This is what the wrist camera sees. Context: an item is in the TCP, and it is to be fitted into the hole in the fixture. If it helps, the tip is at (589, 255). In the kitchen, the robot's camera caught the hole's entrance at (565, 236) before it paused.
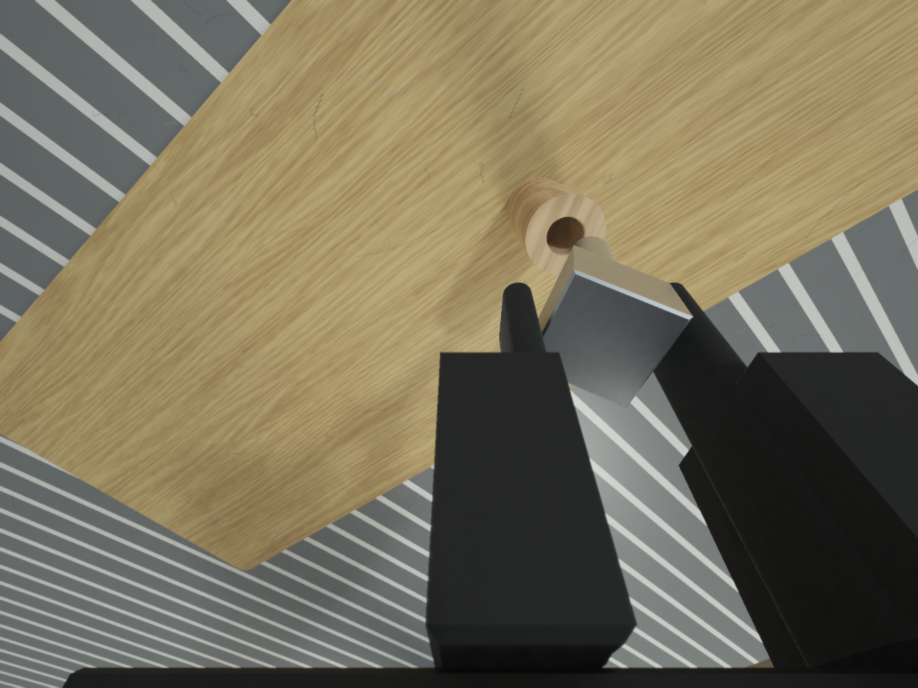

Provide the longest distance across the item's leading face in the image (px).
37 px
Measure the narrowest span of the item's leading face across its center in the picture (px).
34 px
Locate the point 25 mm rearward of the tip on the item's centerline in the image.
(593, 280)
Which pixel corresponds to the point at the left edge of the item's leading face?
(571, 254)
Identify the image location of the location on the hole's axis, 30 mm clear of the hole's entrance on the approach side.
(593, 262)
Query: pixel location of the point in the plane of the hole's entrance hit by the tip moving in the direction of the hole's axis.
(574, 242)
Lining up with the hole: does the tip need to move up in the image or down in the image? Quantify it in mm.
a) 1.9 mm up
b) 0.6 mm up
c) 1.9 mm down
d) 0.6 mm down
a
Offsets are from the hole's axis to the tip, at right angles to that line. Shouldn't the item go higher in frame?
Yes
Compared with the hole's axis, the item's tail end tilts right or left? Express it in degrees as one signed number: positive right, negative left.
-15
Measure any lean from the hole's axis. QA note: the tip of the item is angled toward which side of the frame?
Right
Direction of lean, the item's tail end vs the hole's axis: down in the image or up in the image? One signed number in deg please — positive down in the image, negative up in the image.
-1
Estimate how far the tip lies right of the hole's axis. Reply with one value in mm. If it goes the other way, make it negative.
3.3
